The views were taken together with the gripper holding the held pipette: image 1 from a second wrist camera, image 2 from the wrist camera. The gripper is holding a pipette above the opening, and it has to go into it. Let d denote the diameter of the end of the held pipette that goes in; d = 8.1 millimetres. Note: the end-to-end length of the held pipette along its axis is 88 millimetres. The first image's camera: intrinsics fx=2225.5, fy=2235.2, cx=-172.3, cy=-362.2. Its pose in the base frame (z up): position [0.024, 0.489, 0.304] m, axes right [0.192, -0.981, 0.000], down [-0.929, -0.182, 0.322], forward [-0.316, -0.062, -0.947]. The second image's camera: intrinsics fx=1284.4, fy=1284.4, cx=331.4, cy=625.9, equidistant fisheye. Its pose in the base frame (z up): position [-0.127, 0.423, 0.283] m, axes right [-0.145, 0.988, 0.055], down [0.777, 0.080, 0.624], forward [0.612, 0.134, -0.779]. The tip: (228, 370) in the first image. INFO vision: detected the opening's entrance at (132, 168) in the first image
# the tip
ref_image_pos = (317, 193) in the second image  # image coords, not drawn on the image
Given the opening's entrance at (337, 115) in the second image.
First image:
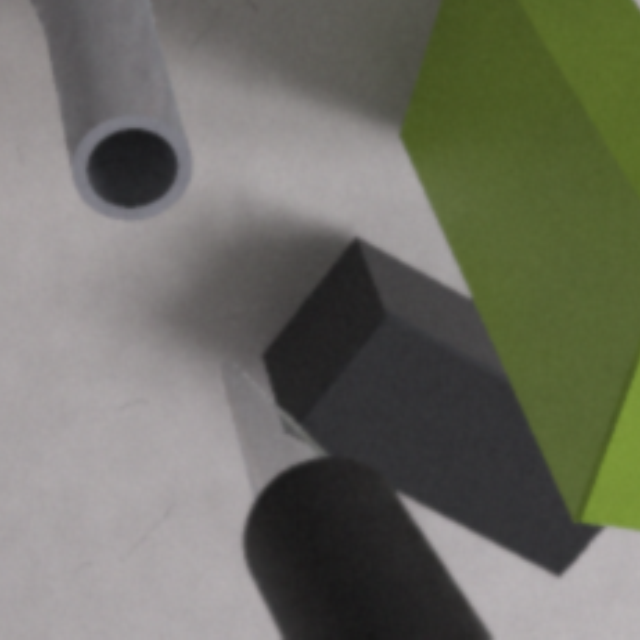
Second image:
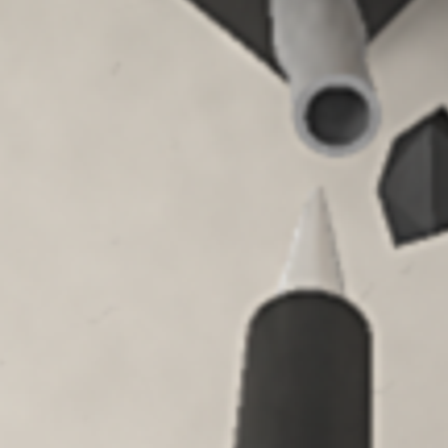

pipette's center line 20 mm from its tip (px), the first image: (300, 494)
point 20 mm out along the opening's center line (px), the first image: (162, 296)
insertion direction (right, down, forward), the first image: [0.00, -0.32, 0.95]
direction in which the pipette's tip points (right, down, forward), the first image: [-0.08, -0.12, 0.99]
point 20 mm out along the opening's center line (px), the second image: (347, 163)
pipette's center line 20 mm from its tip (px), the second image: (311, 302)
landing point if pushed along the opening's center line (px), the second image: (306, 117)
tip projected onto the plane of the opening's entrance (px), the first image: (174, 168)
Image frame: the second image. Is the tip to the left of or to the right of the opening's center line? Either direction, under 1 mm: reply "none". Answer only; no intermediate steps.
left
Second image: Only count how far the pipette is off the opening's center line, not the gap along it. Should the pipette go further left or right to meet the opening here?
right
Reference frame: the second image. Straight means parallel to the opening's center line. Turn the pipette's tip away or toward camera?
away
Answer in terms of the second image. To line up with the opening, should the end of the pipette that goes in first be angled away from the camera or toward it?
away
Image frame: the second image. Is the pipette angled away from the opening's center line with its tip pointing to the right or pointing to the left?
right
